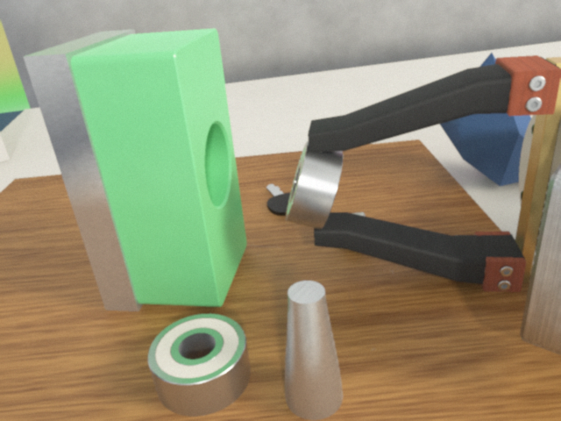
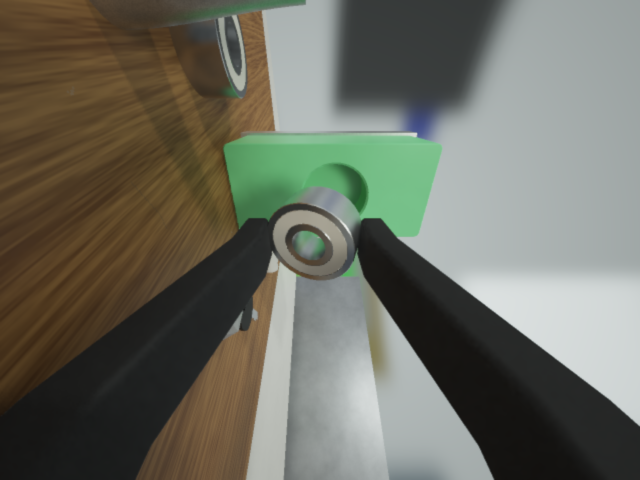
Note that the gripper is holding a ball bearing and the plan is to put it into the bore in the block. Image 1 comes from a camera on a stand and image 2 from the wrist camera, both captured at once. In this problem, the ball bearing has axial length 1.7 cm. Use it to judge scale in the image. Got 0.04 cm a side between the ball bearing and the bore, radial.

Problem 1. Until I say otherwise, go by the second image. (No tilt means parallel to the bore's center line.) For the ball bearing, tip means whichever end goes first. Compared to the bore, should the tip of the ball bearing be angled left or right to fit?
Left.

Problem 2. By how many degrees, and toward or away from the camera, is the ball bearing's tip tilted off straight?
2 degrees, toward the camera.

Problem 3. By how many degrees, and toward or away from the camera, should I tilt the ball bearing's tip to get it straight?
2 degrees, away from the camera.

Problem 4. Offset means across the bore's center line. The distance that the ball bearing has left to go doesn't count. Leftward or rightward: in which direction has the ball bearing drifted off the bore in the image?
Leftward
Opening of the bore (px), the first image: (219, 165)
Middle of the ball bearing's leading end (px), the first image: (296, 181)
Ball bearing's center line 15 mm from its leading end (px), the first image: (326, 189)
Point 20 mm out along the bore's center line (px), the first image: (260, 164)
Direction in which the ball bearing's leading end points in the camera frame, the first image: [-0.97, -0.25, -0.05]
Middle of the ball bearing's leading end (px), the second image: (321, 225)
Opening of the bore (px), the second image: (334, 197)
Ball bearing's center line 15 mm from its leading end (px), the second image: (310, 243)
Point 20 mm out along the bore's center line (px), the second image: (337, 210)
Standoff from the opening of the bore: 36.1 mm
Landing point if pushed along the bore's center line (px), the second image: (319, 198)
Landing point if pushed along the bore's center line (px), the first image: (222, 181)
